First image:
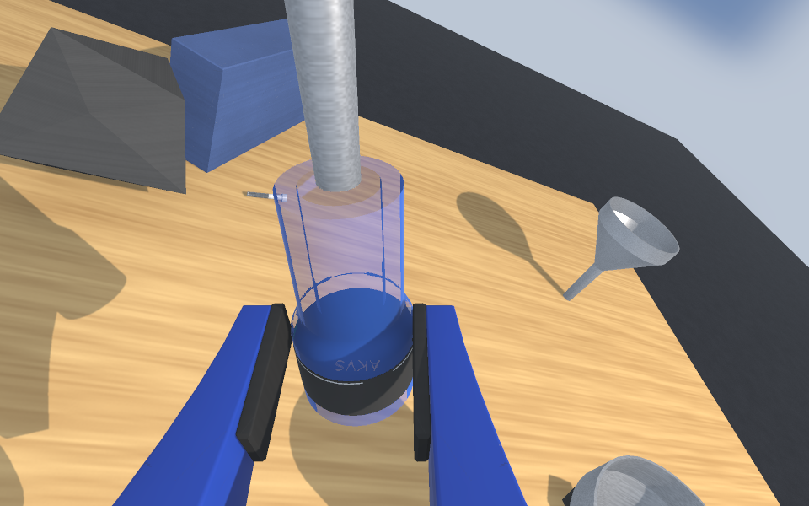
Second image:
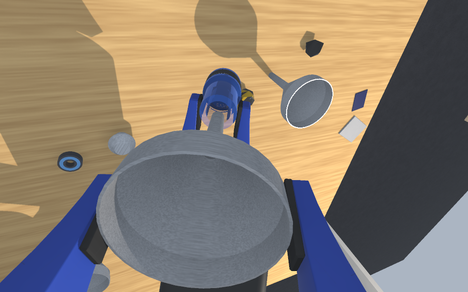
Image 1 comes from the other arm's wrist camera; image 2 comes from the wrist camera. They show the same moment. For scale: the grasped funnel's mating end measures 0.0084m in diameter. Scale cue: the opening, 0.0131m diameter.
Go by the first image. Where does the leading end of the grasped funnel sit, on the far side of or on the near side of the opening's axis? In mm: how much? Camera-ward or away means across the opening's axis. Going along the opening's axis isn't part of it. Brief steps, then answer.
The first image: leading end at (338, 180), opening at (339, 183)
The second image: leading end at (217, 117), opening at (218, 112)
Let g be the gap along the axis, d the offset away from the first image's camera, and s the offset to the right in the first image
s ≈ -0.1 mm
In the first image it looks 0.4 mm out along the axis: 0.88 g + 0.48 d = 0.4
In the second image it looks 2.2 mm out along the axis: 0.39 g - 0.89 d - 0.21 s = 2.2
Solving: g = 1.4 mm, d = -1.8 mm
So: 1.8 mm to the near side
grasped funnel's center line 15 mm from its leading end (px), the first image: (327, 74)
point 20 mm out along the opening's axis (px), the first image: (324, 41)
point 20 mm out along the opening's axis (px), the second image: (214, 130)
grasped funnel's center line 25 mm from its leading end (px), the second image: (213, 140)
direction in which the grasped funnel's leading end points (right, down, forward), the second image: [0.02, -0.50, 0.86]
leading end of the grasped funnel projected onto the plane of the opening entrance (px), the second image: (218, 116)
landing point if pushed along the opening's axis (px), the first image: (339, 189)
